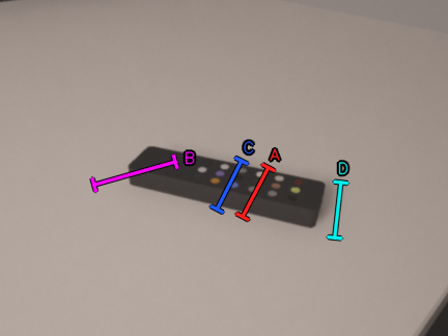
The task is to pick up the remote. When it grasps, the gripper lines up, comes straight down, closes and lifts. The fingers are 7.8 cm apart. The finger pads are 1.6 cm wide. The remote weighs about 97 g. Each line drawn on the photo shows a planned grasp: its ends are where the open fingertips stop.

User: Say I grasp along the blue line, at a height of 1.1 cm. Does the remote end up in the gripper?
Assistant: Yes
